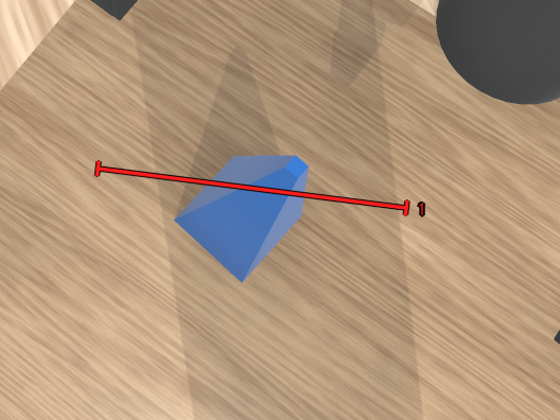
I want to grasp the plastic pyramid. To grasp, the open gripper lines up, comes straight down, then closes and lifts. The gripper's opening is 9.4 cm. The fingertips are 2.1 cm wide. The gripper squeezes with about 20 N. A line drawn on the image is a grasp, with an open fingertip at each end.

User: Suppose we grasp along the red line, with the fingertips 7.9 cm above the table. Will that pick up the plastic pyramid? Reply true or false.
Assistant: true
